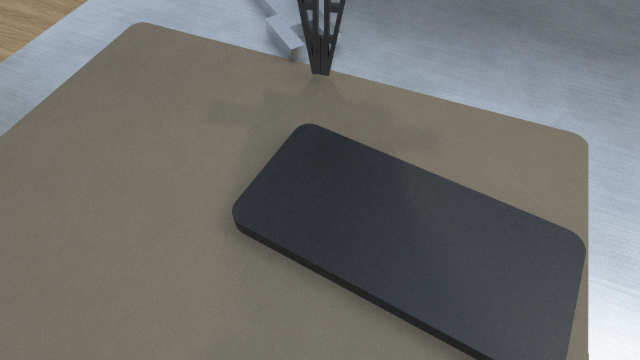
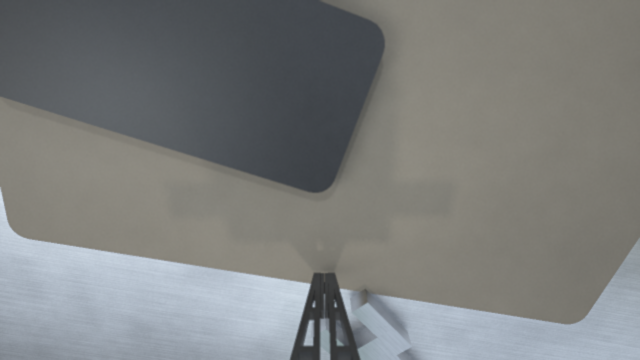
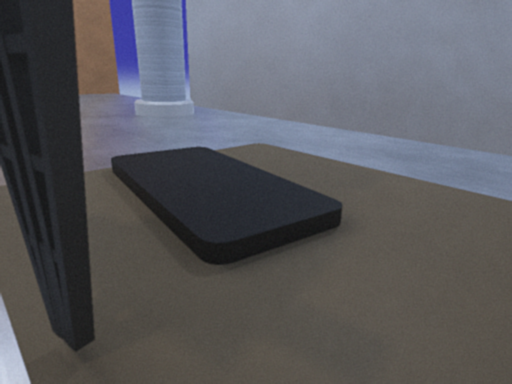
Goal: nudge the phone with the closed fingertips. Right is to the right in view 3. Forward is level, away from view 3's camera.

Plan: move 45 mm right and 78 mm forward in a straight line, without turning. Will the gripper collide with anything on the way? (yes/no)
yes
